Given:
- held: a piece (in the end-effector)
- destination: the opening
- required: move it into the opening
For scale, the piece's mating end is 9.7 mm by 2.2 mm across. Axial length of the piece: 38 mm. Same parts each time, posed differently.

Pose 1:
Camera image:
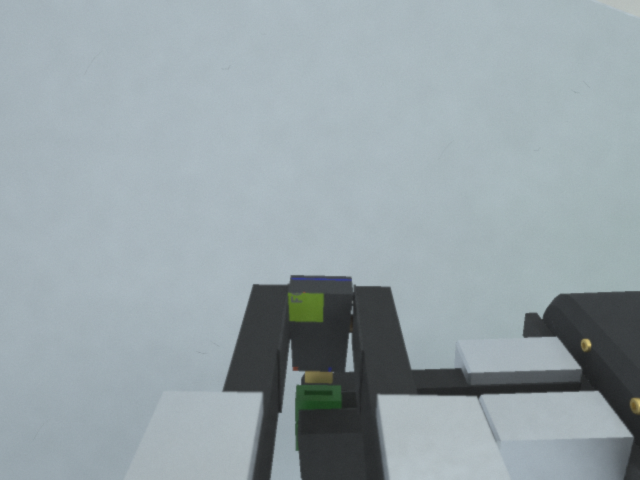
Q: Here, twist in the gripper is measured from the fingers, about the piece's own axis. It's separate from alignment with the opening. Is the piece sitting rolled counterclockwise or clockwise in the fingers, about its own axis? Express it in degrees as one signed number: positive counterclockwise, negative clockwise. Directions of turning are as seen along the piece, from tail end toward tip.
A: 0.0
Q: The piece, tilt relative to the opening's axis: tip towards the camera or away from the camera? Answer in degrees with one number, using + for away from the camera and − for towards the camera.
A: 0.0
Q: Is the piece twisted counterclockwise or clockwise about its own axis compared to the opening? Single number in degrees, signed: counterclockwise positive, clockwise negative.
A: 0.0
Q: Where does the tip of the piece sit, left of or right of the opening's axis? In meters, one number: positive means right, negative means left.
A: 0.0000
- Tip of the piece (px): (318, 381)
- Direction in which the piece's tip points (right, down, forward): [-0.02, 0.93, 0.37]
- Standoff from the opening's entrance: 0.0037 m

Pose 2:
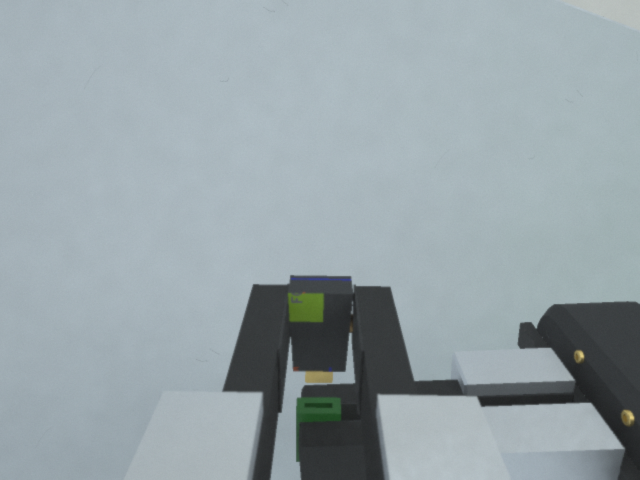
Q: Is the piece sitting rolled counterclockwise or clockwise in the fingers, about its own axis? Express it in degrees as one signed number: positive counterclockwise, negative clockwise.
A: 0.5
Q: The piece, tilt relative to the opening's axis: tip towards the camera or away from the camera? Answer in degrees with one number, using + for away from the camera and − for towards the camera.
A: -0.1
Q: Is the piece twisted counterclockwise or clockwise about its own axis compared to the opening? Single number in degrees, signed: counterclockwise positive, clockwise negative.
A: 0.0
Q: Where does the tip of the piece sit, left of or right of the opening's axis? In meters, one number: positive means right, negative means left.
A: 0.0000
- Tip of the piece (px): (318, 381)
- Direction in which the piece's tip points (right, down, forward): [-0.02, 0.93, 0.37]
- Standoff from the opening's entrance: 0.0107 m

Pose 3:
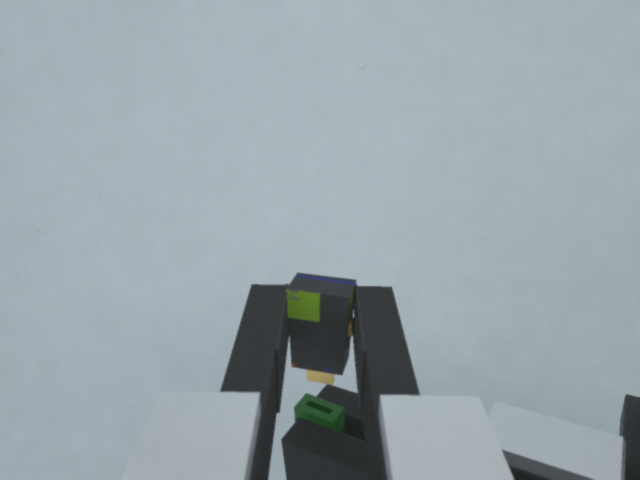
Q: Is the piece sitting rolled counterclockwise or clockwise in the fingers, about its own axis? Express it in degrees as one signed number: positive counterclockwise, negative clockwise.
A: -13.7
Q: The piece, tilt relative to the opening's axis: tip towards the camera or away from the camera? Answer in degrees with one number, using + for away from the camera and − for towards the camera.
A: -2.7
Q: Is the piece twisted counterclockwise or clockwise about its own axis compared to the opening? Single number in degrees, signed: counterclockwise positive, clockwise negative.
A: 15.6
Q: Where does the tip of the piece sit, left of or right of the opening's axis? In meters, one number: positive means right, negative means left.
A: 0.0007
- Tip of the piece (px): (320, 381)
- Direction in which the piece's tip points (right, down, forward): [-0.01, 0.93, 0.38]
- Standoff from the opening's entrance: 0.0110 m

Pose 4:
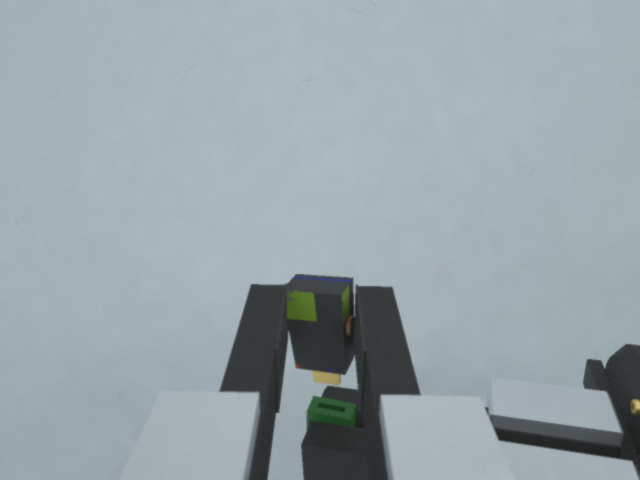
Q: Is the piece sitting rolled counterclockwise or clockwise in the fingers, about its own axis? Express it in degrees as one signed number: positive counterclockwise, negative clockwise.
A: -19.0
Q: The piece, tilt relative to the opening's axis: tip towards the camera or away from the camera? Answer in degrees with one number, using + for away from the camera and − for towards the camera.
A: -1.5
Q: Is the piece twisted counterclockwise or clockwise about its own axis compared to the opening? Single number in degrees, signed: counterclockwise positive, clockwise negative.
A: -3.9
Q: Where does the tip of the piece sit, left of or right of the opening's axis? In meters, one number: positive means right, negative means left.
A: -0.0017
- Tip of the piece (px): (327, 381)
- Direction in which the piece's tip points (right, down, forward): [0.09, 0.93, 0.35]
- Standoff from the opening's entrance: 0.0108 m

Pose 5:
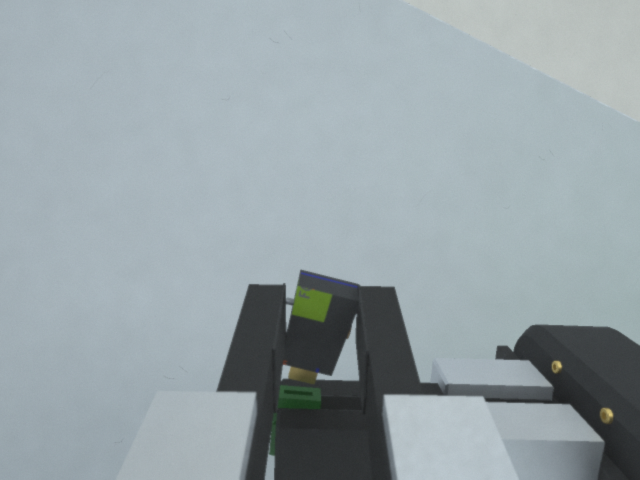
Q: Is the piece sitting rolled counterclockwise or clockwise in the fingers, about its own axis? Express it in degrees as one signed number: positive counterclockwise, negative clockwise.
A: -0.9
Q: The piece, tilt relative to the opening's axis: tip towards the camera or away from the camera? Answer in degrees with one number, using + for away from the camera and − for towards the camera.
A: 7.8
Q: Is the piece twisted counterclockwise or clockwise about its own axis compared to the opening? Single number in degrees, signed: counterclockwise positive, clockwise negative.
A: -1.9
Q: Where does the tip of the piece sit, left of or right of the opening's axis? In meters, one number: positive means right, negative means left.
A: 0.0006
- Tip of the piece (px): (301, 379)
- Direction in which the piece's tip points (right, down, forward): [-0.26, 0.90, 0.35]
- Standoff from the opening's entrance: 0.0045 m

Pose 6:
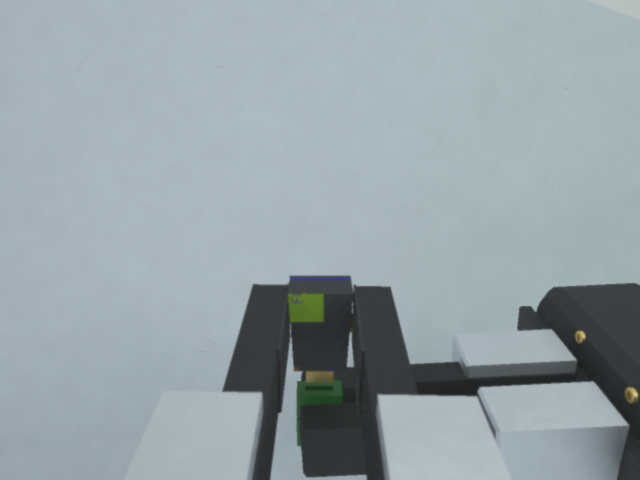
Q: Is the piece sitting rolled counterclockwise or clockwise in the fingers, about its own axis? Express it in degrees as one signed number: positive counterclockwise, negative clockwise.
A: 1.4
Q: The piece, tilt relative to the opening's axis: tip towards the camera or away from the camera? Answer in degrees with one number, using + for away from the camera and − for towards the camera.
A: 0.1
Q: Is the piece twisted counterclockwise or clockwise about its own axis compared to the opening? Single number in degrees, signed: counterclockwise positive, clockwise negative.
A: 0.0
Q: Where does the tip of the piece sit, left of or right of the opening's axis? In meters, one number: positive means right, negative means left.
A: 0.0001
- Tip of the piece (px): (319, 380)
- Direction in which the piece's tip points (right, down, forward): [-0.01, 0.93, 0.38]
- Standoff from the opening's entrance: 0.0033 m

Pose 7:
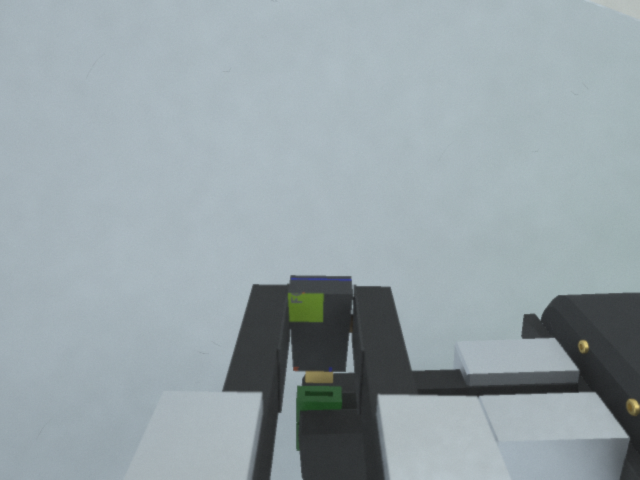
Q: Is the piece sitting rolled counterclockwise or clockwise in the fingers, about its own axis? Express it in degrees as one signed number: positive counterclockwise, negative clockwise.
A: 0.0
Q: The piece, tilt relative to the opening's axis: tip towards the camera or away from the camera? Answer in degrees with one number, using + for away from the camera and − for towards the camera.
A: 0.0
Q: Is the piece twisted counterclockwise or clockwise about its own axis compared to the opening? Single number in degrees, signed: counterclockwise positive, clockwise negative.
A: 0.0
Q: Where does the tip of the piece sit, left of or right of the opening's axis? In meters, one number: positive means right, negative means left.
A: 0.0000
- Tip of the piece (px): (319, 381)
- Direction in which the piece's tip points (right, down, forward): [-0.01, 0.93, 0.38]
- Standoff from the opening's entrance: 0.0056 m
